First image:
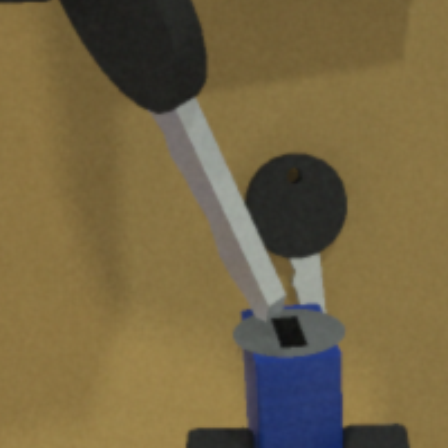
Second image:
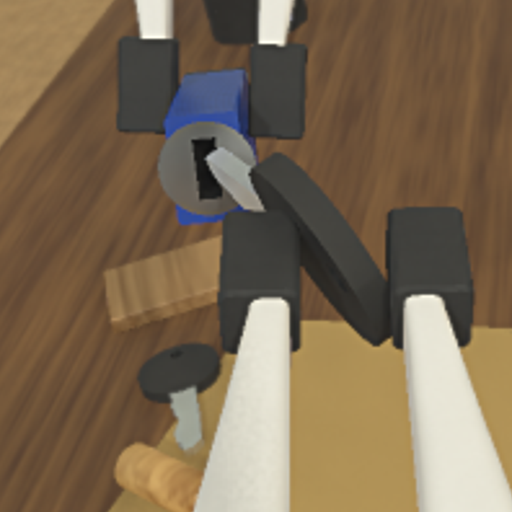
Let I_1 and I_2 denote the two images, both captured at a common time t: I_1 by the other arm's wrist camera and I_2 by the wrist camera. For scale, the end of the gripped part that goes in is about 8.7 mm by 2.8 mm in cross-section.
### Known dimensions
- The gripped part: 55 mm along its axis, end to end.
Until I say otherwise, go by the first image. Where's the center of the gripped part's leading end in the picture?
(269, 313)

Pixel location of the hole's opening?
(289, 332)

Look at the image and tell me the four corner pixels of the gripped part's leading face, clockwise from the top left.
(255, 317), (272, 305), (282, 309), (265, 321)

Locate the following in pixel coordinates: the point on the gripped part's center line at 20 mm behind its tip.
(203, 175)

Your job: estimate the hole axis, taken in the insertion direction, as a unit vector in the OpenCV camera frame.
[0.02, 0.87, 0.50]

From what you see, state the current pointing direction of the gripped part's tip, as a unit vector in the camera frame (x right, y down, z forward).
[0.37, 0.77, 0.51]

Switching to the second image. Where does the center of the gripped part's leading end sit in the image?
(222, 171)

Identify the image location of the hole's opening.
(207, 168)

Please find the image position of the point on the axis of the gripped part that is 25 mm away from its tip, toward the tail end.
(278, 214)

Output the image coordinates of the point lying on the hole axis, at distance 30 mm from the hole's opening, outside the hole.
(190, 233)

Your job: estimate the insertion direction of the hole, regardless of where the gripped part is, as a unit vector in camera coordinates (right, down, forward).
[-0.04, -0.32, 0.95]

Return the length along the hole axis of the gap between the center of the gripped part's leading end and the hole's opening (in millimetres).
3.0

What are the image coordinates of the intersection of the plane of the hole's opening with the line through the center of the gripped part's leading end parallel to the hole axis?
(224, 165)

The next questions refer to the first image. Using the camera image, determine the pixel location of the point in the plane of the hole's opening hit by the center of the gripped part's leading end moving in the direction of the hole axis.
(270, 334)

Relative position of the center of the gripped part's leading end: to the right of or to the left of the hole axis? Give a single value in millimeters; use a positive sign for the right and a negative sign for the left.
-2.5

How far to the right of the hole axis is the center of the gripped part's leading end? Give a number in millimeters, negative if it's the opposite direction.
-2.5

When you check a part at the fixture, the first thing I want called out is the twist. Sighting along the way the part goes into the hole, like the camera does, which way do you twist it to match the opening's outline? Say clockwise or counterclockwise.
clockwise

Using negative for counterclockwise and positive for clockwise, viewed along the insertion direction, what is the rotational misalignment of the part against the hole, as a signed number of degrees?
-25°

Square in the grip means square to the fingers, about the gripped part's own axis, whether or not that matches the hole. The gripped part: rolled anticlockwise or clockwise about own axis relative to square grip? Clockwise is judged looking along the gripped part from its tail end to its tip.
Anticlockwise

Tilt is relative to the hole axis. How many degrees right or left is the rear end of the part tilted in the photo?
21° left.

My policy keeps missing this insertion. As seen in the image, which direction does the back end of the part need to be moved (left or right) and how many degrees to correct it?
Right, 21 degrees

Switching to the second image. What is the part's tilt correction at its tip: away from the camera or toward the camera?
The tip needs 7° toward the camera.

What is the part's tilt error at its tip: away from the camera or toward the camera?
The tip is off by 7° away from the camera.
